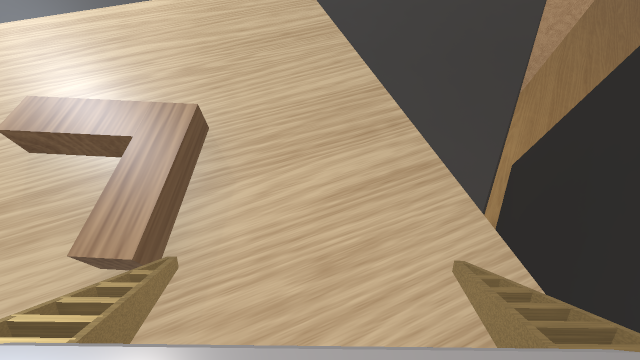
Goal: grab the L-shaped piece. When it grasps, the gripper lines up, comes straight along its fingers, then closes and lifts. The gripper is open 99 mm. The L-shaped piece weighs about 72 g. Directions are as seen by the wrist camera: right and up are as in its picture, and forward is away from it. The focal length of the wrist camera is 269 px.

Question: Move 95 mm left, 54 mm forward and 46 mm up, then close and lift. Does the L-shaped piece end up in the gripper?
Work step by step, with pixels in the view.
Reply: Open fingertips: (57, 150) and (235, 153)
Their height above the table: 24 mm
Way in: clear.
The fingers overlap it by 1 mm from their tips.
They meet a corner or a slope.
That's too steep for friction to hold.
Answer: No
